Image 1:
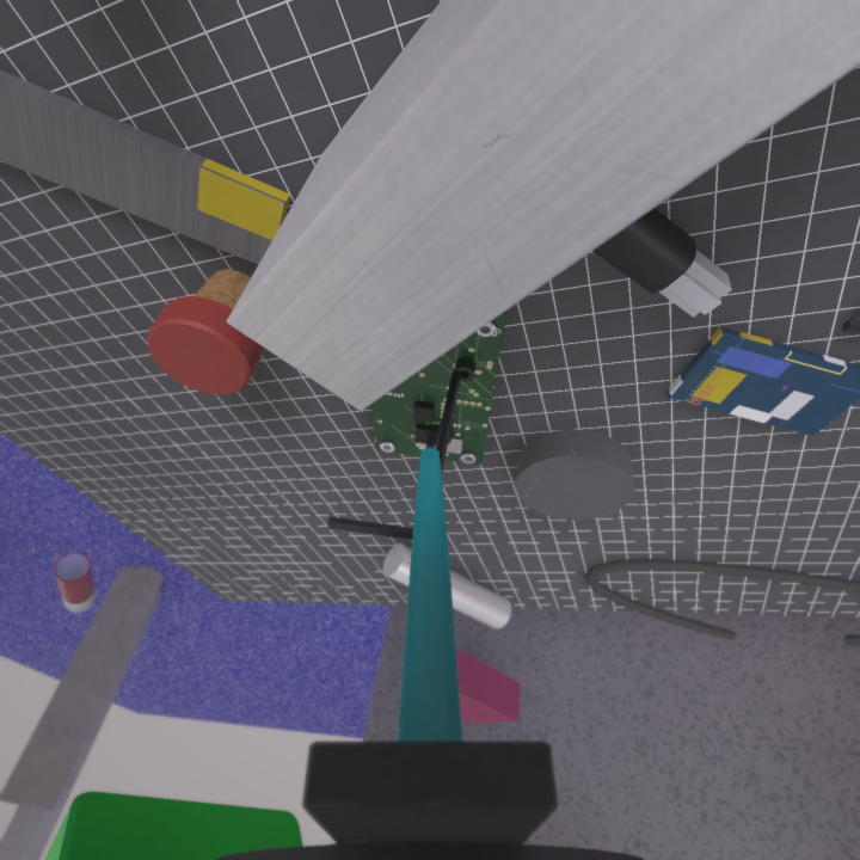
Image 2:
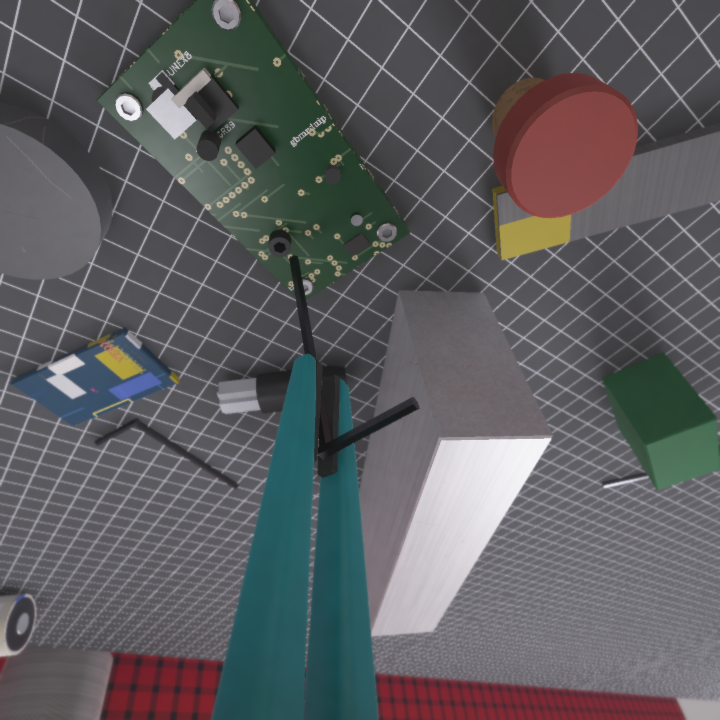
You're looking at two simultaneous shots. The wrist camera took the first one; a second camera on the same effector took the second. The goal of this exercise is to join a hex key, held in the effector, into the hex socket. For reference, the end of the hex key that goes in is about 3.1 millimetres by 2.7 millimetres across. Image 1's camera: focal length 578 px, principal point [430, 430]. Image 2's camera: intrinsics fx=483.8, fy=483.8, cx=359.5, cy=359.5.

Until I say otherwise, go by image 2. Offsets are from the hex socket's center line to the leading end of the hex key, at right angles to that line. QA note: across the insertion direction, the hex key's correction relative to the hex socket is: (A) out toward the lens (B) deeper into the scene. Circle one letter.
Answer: A
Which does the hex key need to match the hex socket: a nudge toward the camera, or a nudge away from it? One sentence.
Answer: It needs a nudge toward the camera.
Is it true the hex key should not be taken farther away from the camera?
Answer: Yes
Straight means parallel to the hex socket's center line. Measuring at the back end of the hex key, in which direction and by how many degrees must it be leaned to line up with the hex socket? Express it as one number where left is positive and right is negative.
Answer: +6°
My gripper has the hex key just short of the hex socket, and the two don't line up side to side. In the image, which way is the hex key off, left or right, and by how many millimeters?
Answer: Right, 4 mm
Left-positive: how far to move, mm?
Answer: 4 mm
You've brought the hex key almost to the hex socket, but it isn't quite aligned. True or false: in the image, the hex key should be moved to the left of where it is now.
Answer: True
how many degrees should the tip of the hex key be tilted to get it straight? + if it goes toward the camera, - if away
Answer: -7°
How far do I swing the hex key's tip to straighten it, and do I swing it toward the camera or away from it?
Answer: 7°, away from the camera
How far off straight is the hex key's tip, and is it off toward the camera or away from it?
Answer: 7°, toward the camera
